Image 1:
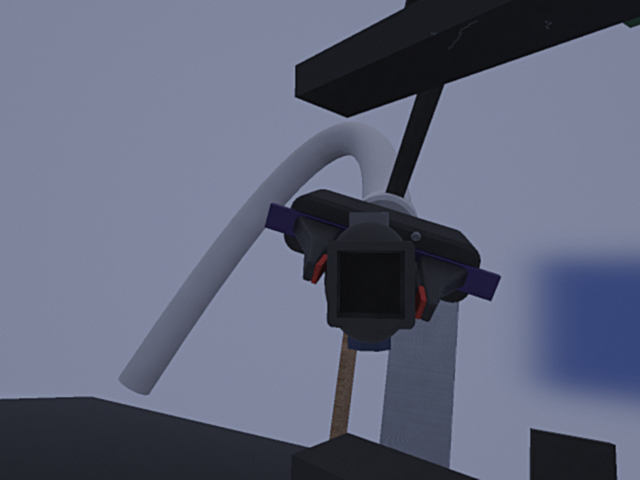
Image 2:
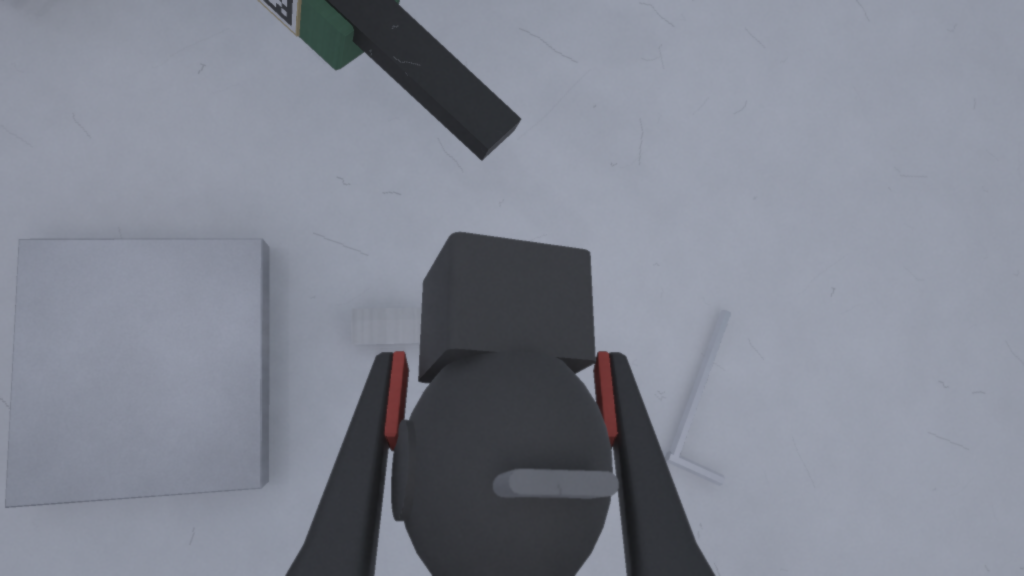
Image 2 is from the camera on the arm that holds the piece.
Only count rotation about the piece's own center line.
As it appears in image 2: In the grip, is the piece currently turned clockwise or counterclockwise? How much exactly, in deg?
clockwise, 18°
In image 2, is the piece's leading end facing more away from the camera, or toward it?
away
